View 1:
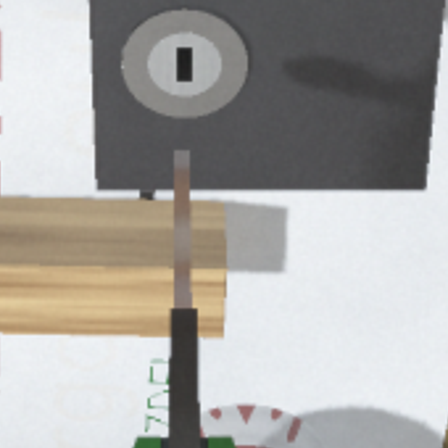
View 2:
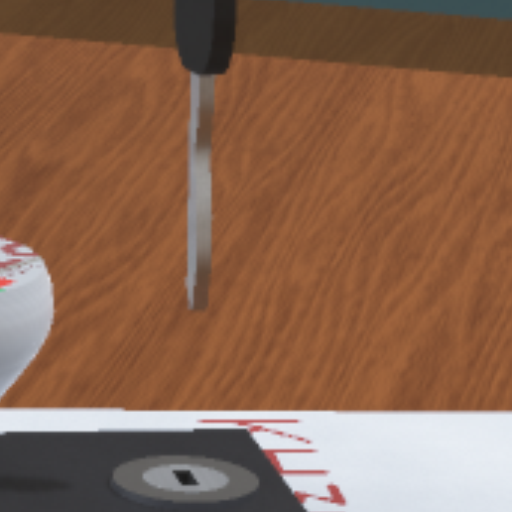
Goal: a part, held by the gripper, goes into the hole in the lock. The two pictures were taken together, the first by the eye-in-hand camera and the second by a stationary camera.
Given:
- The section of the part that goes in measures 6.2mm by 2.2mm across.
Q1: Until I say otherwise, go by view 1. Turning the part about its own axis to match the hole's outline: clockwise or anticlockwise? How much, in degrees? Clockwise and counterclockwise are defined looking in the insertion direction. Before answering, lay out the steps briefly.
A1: Across its tip, its midline runs from [174, 154] to [189, 154]
Matched to the hole, that would run from [174, 154] to [189, 154]
So it's rolled about 0°
=> 0 degrees
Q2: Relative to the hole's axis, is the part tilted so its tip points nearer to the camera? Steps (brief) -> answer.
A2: If it were straight, the part would be seen about 36° from end-on
It's seen about 43° from end-on
Its back end leans 43 - 36 = 7° further from the camera, so its tip points nearer to the camera
=> Yes
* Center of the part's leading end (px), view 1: [181, 154]
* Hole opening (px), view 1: [184, 64]
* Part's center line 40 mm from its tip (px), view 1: [183, 395]
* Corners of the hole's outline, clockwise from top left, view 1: [176, 47], [192, 47], [192, 81], [176, 81]
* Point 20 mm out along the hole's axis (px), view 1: [184, 137]
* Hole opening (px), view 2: [185, 478]
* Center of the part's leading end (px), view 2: [198, 309]
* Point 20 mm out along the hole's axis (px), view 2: [192, 343]
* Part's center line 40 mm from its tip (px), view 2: [203, 25]
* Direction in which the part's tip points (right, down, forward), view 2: [-0.02, 0.99, 0.15]
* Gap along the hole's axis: 25.1 mm
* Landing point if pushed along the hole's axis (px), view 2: [189, 479]
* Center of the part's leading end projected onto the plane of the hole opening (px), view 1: [182, 62]
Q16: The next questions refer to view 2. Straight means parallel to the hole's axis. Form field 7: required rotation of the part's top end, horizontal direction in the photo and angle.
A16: Right, 2°
